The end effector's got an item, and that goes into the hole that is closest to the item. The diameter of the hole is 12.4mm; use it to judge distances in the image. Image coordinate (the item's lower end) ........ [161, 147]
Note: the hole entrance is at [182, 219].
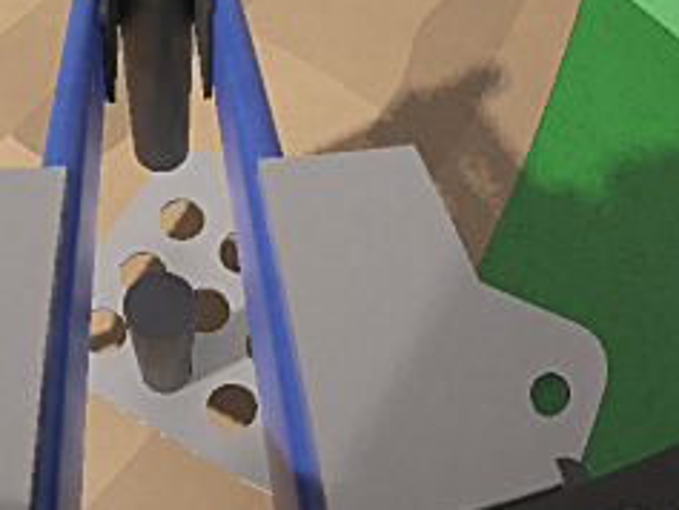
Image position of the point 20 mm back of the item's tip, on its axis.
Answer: [159, 102]

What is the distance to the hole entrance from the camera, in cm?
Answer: 18.5 cm

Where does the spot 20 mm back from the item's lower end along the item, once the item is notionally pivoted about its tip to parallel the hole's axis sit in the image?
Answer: [159, 98]

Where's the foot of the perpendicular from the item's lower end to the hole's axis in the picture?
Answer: [183, 149]

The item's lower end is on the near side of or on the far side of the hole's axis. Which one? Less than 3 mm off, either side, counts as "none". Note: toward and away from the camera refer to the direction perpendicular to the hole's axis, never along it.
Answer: none

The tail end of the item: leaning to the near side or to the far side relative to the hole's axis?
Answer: near side

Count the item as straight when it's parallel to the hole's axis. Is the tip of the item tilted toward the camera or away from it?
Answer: away
